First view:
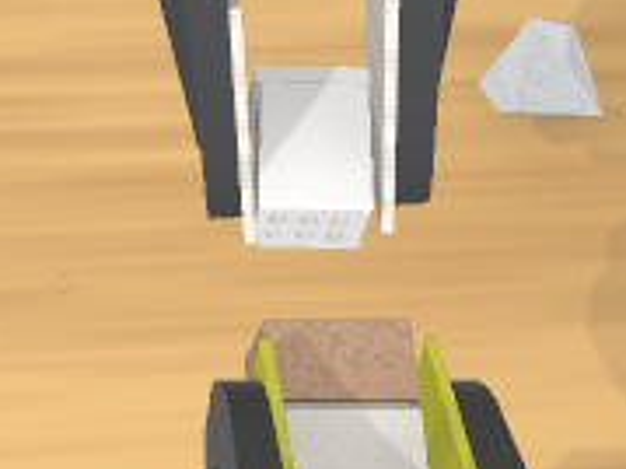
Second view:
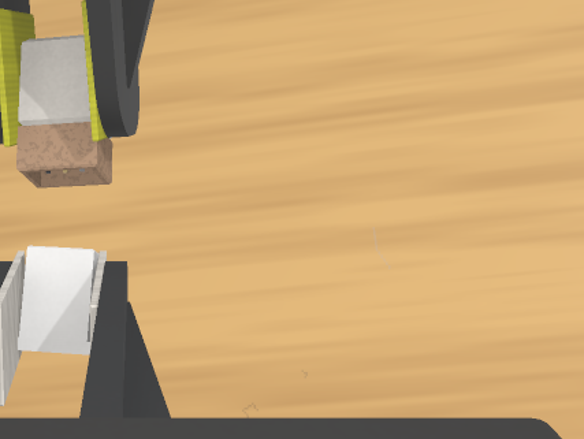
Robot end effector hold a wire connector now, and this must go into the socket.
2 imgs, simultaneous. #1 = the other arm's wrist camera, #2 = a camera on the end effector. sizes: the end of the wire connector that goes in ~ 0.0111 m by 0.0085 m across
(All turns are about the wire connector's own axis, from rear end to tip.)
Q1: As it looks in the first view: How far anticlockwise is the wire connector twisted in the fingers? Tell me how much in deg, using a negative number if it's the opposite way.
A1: -6
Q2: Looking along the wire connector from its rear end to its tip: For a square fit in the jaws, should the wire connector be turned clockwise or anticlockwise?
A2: clockwise
